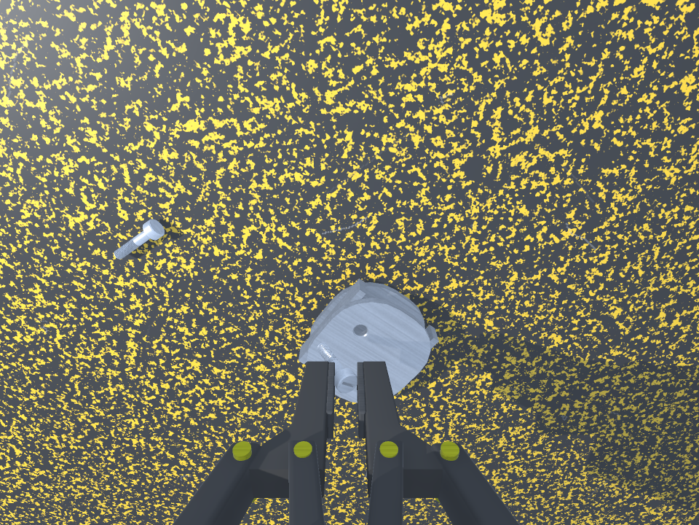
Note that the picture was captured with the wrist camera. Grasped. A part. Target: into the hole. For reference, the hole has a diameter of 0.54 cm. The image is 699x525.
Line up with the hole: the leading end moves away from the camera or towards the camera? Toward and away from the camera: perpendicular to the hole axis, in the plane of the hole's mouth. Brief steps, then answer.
Leading end at [321, 347], hole at [360, 331]
Gap along the axis ≈ 15.7 mm
Pushed straight in, it lands at [323, 322]
Its miss has a component of 8.0 px towards the camera
Scale that way ≈ 2.09 px/mm
Offset = 8.0 / 2.09 = 3.8 mm
Answer: Away
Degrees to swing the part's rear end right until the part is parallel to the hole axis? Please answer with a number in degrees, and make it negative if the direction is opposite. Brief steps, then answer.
Leading end at [321, 347]
20 mm back along its center line: [346, 381]
If it were straight, that would be at [318, 385]
The difference has a component of 27.3 px right
At about 3.1 px/mm, that's 27.3 / 3.1 = 8.8 mm
Its rear end leans asin(8.8 / 20) = 26° that way, so its leading end points left
Answer: -26
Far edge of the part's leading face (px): [321, 351]
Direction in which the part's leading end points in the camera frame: [-0.44, -0.40, 0.80]
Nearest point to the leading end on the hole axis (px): [362, 356]
